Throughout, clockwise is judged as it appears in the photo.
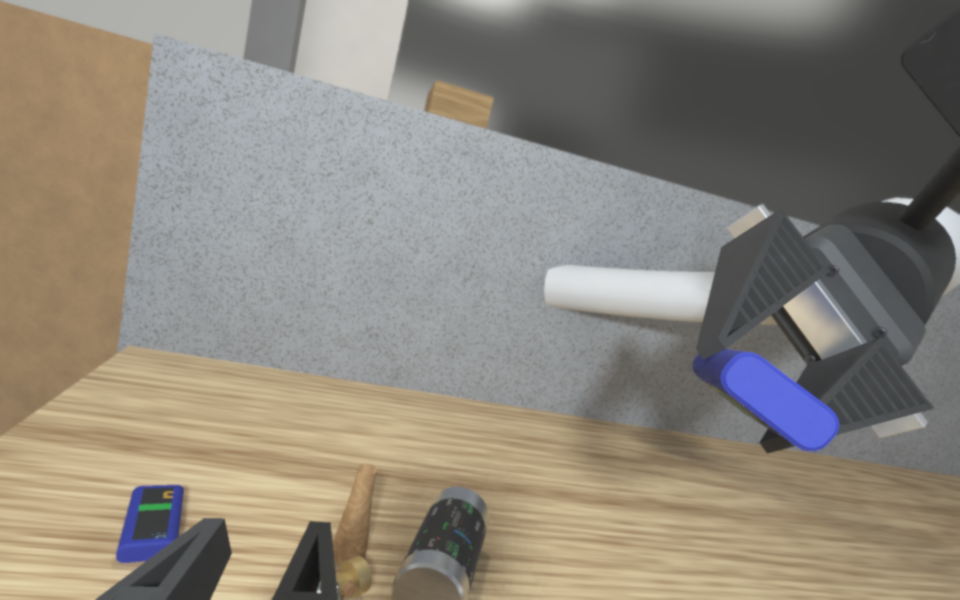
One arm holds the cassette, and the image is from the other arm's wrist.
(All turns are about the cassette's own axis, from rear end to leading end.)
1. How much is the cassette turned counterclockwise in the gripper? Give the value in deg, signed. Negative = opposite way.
19
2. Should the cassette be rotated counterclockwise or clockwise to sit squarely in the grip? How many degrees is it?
Clockwise, 19°
